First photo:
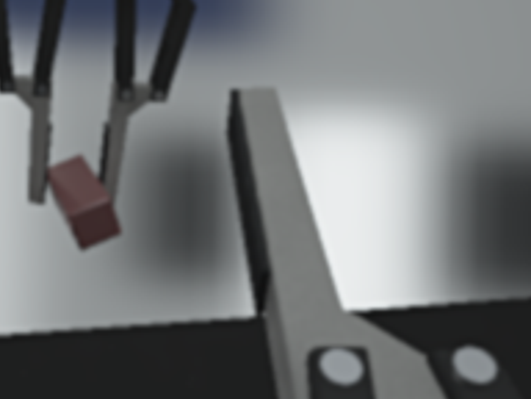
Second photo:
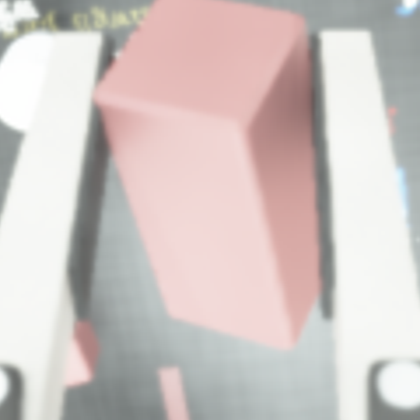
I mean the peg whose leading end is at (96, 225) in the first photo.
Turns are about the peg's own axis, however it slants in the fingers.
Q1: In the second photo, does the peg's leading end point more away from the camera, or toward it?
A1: Away

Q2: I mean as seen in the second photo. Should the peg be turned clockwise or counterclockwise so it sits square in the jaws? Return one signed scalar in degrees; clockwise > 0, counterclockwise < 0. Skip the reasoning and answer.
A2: -23

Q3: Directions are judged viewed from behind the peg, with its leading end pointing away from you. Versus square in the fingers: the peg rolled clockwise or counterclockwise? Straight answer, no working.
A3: Clockwise

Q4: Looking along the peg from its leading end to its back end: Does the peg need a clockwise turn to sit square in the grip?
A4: Yes
